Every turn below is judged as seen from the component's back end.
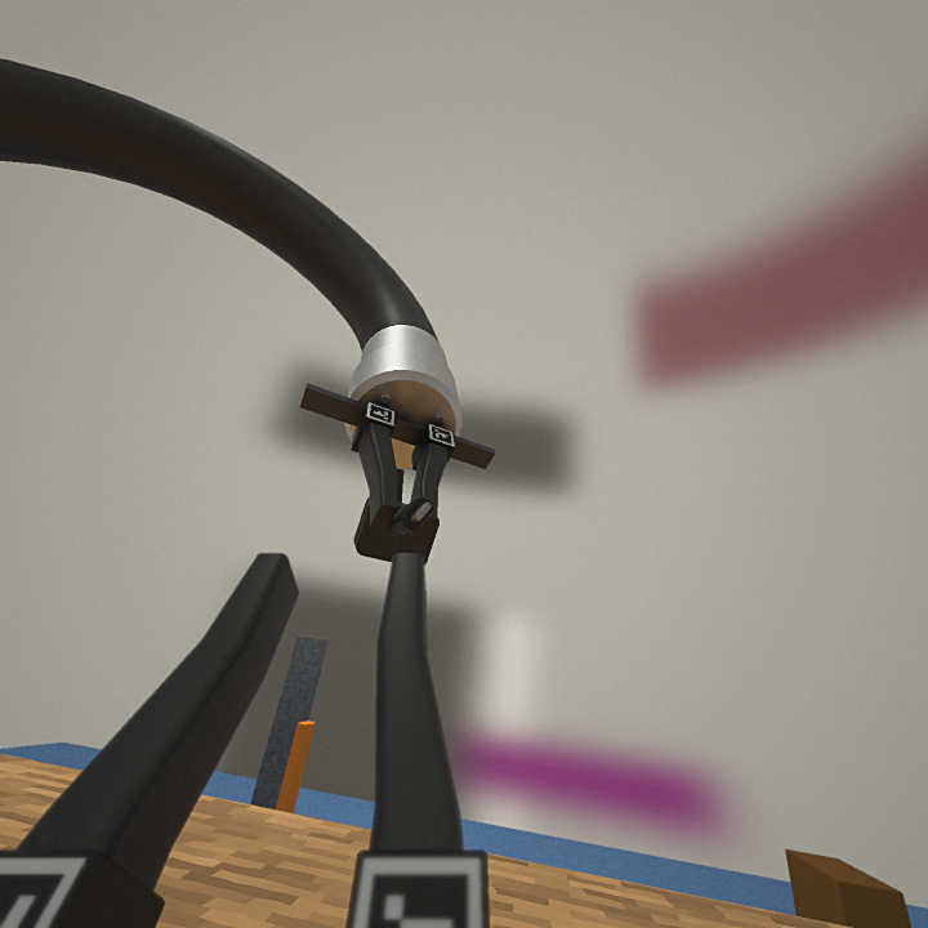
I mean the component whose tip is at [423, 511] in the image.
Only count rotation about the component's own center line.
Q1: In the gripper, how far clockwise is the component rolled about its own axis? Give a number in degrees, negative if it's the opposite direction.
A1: -27
